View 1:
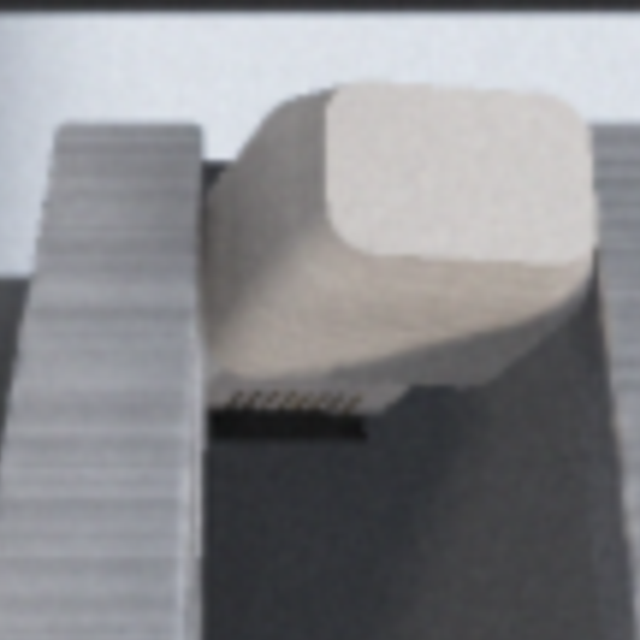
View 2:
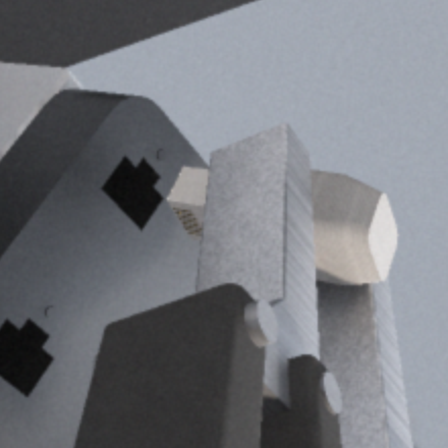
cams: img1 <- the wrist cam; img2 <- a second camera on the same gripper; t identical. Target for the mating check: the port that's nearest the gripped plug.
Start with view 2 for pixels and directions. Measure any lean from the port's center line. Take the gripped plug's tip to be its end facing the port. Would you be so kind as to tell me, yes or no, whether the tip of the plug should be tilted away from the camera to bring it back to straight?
Yes
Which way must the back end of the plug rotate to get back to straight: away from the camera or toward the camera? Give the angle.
Toward the camera, 18°
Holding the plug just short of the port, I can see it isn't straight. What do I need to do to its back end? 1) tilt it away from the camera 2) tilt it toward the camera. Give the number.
2
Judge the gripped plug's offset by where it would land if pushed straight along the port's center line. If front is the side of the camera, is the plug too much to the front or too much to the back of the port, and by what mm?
Too much to the back, 1.2 mm.
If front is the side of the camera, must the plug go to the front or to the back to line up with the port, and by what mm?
To the front, 1.2 mm.
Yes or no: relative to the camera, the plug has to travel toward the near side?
Yes
